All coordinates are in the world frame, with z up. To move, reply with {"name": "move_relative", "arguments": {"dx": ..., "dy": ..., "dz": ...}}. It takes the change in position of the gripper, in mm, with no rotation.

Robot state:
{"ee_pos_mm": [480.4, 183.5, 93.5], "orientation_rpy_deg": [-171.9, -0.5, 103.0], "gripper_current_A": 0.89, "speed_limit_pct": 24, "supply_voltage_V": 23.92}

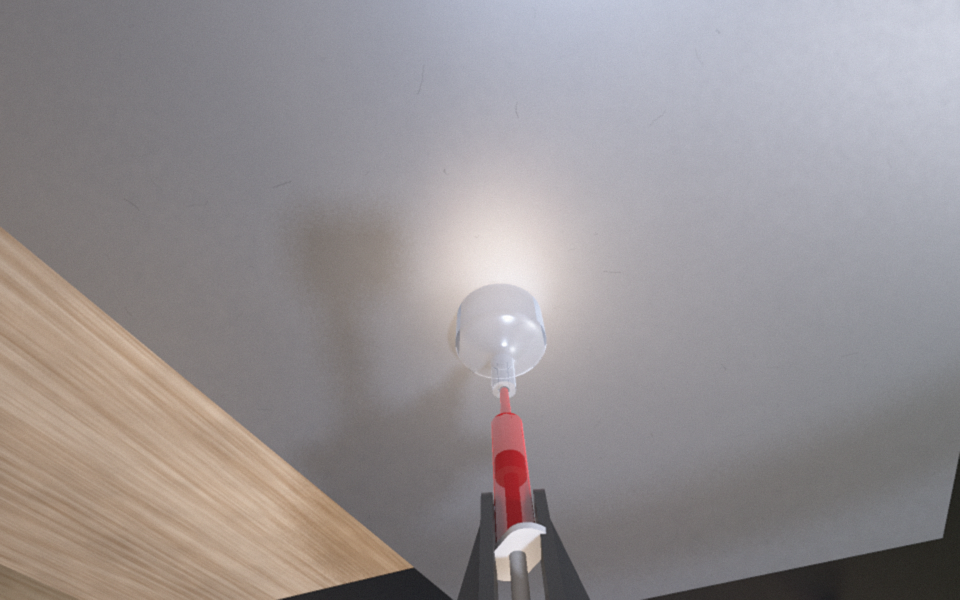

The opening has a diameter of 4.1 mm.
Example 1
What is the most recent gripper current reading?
0.89 A

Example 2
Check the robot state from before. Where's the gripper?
[480.4, 183.5, 93.5]

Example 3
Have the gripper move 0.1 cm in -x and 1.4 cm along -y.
{"name": "move_relative", "arguments": {"dx": -1.0, "dy": -14.0, "dz": 0.0}}
